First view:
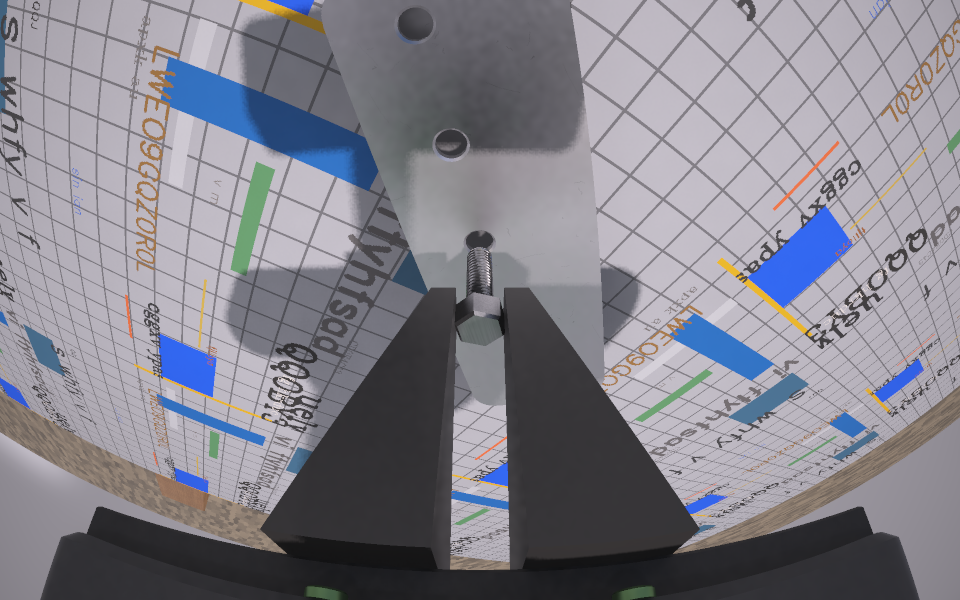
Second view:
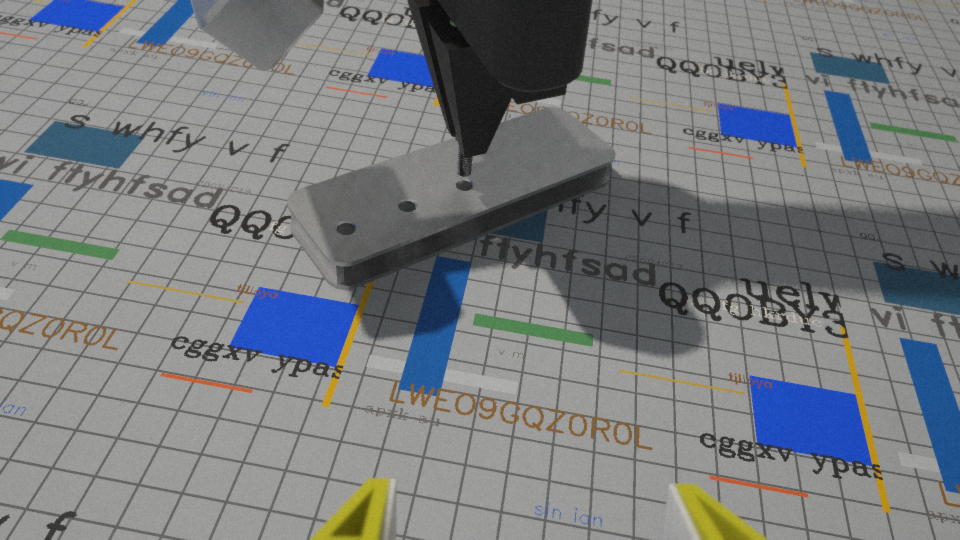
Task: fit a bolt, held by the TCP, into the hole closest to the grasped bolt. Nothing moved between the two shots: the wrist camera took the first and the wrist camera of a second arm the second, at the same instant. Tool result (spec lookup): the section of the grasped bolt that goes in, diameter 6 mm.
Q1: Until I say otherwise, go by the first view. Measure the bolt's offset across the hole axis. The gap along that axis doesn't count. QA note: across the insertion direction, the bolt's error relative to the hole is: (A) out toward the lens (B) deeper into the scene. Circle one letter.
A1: A
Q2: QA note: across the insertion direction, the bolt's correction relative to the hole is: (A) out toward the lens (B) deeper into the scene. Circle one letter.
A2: B
